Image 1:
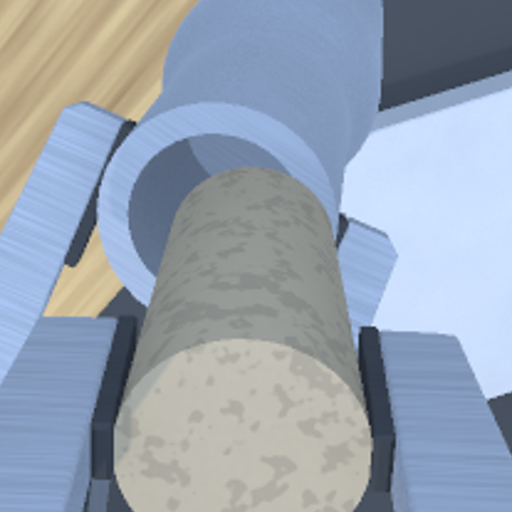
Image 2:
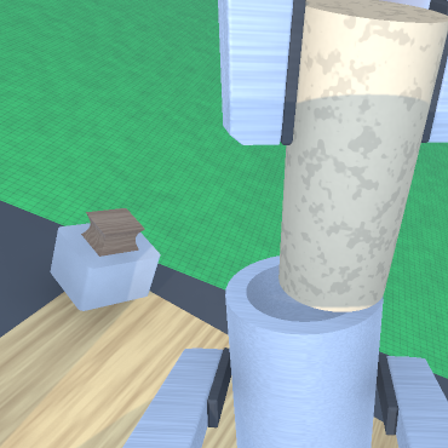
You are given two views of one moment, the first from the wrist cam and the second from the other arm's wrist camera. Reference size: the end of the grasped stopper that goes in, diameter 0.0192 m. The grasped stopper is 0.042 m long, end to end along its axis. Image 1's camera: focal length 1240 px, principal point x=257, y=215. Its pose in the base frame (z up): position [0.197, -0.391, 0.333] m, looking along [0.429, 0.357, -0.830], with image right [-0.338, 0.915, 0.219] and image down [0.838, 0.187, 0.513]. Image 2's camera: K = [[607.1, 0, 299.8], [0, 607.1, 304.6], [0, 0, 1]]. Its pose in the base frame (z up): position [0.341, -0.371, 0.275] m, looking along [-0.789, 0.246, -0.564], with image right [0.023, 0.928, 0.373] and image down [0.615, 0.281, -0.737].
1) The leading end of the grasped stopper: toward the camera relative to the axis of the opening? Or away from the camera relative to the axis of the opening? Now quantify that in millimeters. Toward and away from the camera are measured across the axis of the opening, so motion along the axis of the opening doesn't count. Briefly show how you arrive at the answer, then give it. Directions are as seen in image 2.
Image 2: tip at x=331, y=282, opening at x=304, y=289
Image 1: tip at x=251, y=243, opening at x=216, y=220
Let g be the gap along the axis, d the offset away from image 2's camera, and s the offset to the right in image 2
s ≈ 4.6 mm
In image 2 it looks 1.3 mm out along the axis: 0.86 g + 0.51 d - 0.01 s = 1.3
In image 1 it looks 0.9 mm out along the axis: 0.35 g - 0.94 d + 0.04 s = 0.9
Solving: g = 1.7 mm, d = -0.1 mm
Final answer: toward, 0.1 mm
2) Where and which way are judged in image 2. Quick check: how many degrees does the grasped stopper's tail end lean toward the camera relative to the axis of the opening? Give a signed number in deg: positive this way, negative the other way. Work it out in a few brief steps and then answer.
Tip at x=331, y=282
30 mm back along its center line: x=358, y=100
If it were straight, that would be at x=337, y=98
The difference has a component of 0.8 px toward the camera
At about 1.73 px/mm, that's 0.8 / 1.73 = 0.5 mm
Its tail end leans asin(0.5 / 30) = 1° that way, so its tip points away from the camera
Final answer: 1
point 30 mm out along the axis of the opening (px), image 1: x=170, y=331
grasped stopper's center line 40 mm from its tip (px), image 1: x=242, y=442
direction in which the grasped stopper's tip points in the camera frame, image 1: [0.01, -0.37, 0.93]
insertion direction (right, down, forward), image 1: [0.10, -0.32, 0.94]
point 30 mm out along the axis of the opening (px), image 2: x=304, y=109
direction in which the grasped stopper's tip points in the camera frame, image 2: [-0.10, 0.83, 0.54]
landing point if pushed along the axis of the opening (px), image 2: x=331, y=290
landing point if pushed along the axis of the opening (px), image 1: x=253, y=238
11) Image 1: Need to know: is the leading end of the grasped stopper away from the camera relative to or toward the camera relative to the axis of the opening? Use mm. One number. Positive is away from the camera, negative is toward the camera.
0.5
